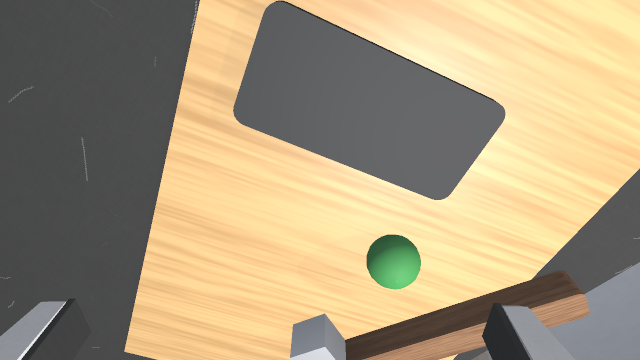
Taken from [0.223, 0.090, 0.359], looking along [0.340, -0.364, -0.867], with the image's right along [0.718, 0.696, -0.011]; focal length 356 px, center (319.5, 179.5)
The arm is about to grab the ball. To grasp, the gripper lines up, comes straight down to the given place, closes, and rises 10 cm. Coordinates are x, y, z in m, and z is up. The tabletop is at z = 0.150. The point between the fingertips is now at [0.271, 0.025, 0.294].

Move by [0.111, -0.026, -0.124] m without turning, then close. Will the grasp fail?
No

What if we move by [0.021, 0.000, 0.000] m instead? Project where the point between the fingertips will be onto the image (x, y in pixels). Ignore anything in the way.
[338, 350]
